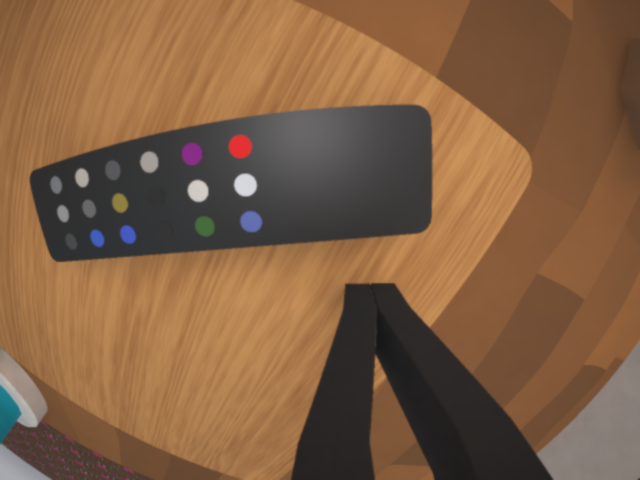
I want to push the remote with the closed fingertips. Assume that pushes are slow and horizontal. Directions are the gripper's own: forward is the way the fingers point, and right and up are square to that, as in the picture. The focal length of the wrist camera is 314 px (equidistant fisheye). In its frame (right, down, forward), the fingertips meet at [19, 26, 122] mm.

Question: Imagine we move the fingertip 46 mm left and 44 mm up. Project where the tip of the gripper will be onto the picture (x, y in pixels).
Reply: [244, 194]

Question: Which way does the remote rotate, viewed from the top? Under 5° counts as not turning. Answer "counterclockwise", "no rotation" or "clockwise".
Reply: counterclockwise
